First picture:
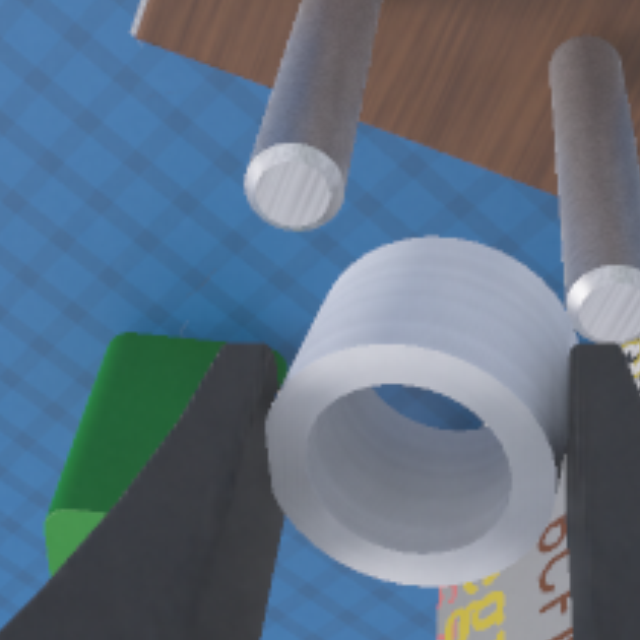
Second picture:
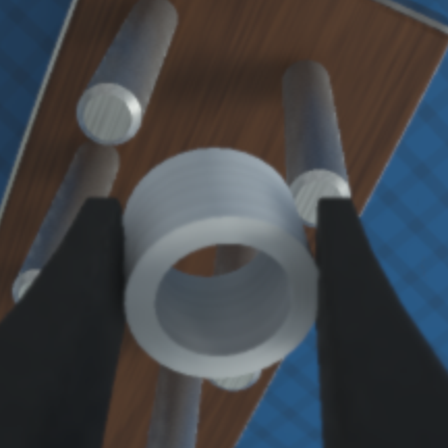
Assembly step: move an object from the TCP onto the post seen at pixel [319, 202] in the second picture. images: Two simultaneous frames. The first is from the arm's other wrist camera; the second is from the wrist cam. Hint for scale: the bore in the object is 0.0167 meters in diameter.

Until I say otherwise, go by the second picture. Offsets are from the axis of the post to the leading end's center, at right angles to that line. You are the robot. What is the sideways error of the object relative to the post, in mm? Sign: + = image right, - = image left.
-15.8 mm
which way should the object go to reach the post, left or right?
right
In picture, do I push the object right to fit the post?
Yes
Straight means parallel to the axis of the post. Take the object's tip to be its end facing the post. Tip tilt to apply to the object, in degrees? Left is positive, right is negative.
-9°
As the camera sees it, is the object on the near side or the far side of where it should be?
the near side
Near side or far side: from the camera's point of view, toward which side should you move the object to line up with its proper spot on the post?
Far side
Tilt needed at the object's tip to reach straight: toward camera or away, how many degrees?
Away, 4°
